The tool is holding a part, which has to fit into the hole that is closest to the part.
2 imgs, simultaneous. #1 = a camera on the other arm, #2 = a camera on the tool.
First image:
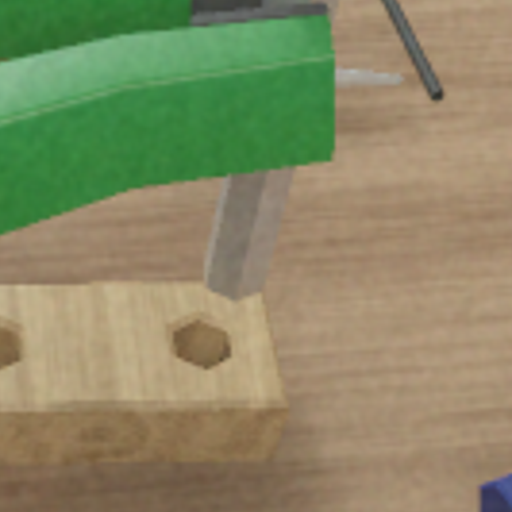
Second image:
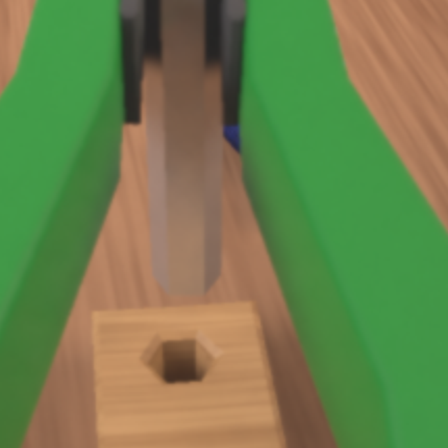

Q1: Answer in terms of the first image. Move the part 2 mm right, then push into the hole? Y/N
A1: No. That move goes the wrong way. Turn the part 5.4° counterclockwise, as seen from its top. Move the part 2 mm left. Then slide it straight in.

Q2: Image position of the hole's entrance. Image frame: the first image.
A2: [203, 340]

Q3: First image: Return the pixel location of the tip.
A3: [232, 280]

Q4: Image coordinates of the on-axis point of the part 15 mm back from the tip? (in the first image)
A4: [250, 205]

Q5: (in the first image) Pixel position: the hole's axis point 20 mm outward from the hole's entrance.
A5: [224, 247]

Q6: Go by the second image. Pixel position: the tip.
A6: [186, 277]

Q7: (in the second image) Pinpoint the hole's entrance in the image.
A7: [181, 356]

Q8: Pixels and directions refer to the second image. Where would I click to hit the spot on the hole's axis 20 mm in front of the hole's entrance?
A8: [178, 258]

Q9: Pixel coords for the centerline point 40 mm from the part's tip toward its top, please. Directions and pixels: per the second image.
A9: [183, 32]

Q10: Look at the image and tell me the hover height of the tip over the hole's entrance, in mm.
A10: 14 mm

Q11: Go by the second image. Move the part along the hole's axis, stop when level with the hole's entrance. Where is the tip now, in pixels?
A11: [187, 346]

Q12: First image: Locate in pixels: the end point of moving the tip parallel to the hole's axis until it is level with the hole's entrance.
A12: [216, 345]

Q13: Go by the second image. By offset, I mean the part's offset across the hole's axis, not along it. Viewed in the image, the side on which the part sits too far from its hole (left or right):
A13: Right

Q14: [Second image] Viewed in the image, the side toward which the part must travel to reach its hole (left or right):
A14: Left
